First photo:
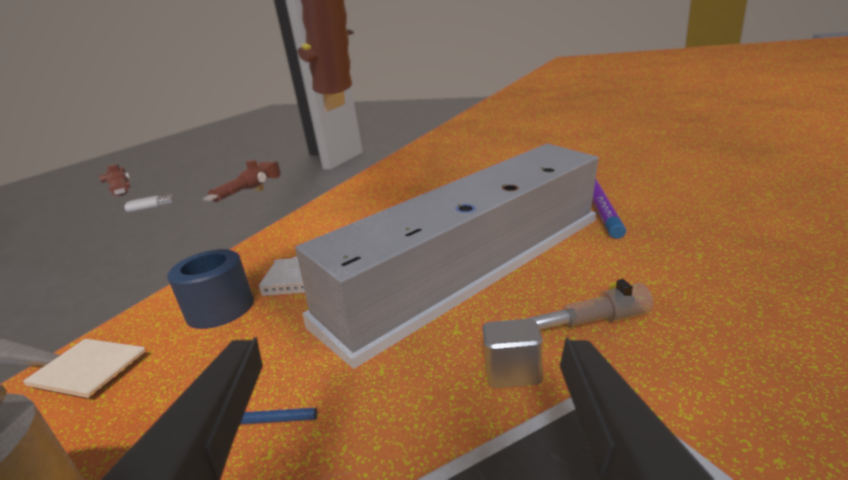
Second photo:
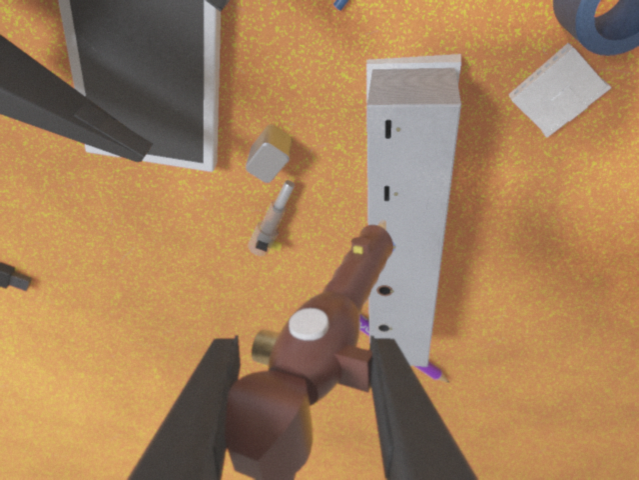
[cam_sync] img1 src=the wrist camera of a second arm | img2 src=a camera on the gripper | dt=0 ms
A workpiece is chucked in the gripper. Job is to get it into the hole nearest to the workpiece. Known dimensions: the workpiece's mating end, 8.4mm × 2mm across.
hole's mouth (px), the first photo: [351, 261]
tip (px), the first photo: [334, 106]
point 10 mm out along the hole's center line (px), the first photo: [347, 240]
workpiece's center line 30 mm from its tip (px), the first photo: [324, 16]
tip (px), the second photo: [383, 230]
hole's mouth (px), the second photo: [388, 129]
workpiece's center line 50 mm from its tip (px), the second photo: [322, 334]
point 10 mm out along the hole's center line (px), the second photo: [387, 141]
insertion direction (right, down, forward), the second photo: [0.14, -0.66, 0.74]
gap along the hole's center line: 61.8 mm
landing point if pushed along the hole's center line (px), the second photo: [389, 136]
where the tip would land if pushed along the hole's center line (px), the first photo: [356, 257]
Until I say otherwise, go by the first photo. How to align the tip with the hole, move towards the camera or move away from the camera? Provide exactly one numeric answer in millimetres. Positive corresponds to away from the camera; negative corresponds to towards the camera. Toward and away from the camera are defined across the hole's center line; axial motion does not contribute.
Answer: -2.2
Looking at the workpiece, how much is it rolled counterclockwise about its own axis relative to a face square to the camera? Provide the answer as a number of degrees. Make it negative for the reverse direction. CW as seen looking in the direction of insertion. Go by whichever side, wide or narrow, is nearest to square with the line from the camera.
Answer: 33
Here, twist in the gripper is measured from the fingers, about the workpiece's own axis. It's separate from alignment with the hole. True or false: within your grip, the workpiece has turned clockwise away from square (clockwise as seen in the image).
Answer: False
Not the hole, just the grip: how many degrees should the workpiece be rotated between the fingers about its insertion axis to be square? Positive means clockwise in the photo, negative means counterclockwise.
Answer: 7°
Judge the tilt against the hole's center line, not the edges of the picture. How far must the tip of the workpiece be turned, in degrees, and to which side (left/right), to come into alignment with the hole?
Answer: 2 degrees, right
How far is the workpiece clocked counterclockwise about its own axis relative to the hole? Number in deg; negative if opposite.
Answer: 3
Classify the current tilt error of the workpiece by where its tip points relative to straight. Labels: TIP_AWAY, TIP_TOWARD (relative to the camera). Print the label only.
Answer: TIP_AWAY
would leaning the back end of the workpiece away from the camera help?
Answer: yes
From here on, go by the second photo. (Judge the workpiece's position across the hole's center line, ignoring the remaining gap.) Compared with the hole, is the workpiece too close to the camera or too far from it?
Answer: Too far
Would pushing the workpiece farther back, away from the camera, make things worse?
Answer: Yes
